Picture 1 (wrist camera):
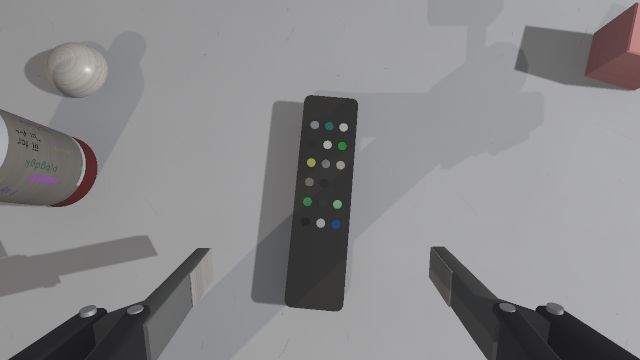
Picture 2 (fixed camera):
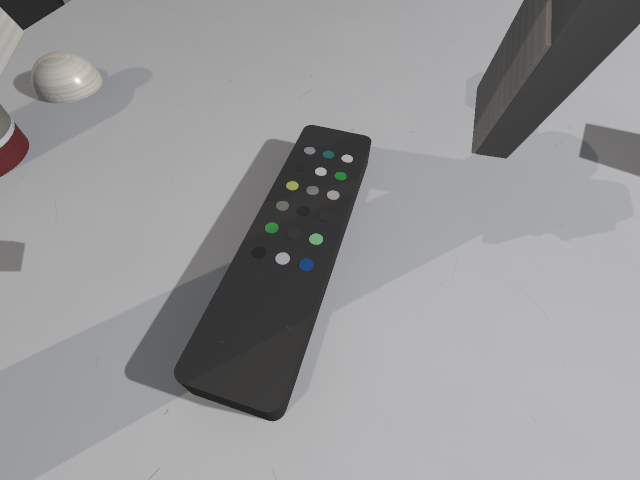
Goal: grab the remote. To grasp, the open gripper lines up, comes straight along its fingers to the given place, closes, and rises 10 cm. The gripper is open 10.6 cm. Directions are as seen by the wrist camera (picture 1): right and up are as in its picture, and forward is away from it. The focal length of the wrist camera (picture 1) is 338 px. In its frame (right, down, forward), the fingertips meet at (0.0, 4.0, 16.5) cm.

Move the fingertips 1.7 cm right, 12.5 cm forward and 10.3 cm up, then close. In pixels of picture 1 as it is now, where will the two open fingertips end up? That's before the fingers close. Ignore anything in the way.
(278, 106) and (402, 106)

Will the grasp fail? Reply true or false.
false
